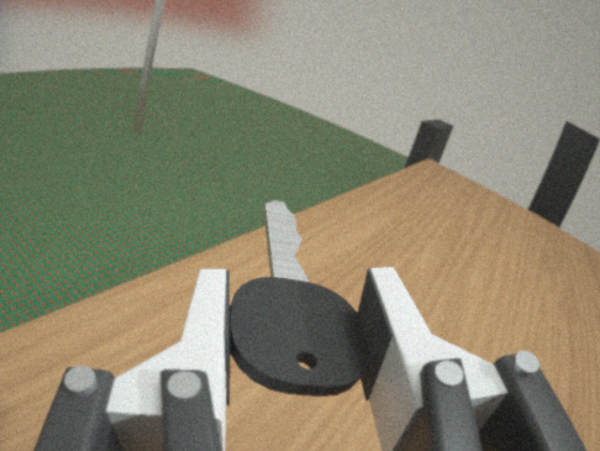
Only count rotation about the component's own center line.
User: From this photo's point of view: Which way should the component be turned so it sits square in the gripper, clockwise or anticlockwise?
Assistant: anticlockwise

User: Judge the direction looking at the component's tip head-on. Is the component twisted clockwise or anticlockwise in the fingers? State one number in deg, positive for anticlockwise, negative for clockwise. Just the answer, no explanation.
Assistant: 13

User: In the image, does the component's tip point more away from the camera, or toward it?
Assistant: away

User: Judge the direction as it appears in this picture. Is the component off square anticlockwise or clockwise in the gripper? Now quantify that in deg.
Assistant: 13° clockwise
